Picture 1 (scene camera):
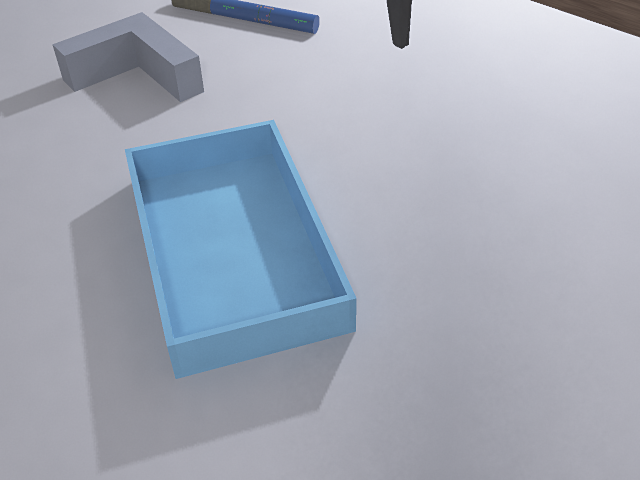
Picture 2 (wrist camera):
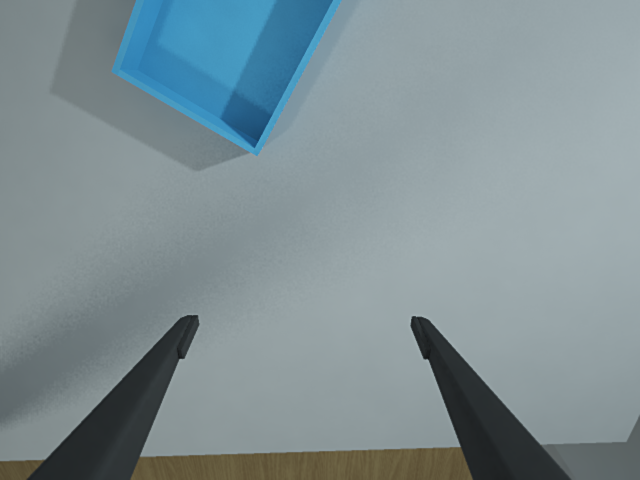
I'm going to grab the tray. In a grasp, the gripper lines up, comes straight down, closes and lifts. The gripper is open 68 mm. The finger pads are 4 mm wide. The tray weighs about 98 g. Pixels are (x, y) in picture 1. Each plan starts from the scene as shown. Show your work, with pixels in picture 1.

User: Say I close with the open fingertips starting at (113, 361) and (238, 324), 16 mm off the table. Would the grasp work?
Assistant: Way in: clear.
The fingers overlap it by 13 mm from their tips.
Width at the pads: 3 mm
Once gripped, the pads press on it head-on.
Weight: about 98 g
Center of mass: (231, 239), 90 mm horizontally from the middle of where it's gripped
The pads can hold that.
Answer: Yes.

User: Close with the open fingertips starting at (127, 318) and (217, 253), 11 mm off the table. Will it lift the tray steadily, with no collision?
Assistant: Way in: clear.
The fingers overlap it by 18 mm from their tips.
Width at the pads: 6 mm
Once gripped, the pads press on it about 15° from head-on.
Weight: about 98 g
Center of mass: (231, 239), 60 mm horizontally from the middle of where it's gripped
That's more twist than the pads can resist.
Answer: No.

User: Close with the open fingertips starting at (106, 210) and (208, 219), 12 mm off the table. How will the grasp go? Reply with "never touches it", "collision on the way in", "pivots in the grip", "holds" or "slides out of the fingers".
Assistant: Way in: clear.
The fingers overlap it by 17 mm from their tips.
Width at the pads: 6 mm
Once gripped, the pads press on it about 20° from head-on.
Weight: about 98 g
Center of mass: (231, 239), 62 mm horizontally from the middle of where it's gripped
That's more twist than the pads can resist.
Answer: pivots in the grip

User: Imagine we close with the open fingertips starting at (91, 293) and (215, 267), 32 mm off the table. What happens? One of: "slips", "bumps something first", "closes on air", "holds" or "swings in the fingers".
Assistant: Way in: clear.
Between the pads: nothing. They close 3 mm short of it.
Answer: closes on air

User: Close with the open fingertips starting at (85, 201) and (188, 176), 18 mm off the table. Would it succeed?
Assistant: Way in: clear.
The fingers overlap it by 11 mm from their tips.
Width at the pads: 3 mm
Once gripped, the pads press on it head-on.
Weight: about 98 g
Center of mass: (231, 239), 75 mm horizontally from the middle of where it's gripped
The pads can hold that.
Answer: Yes.
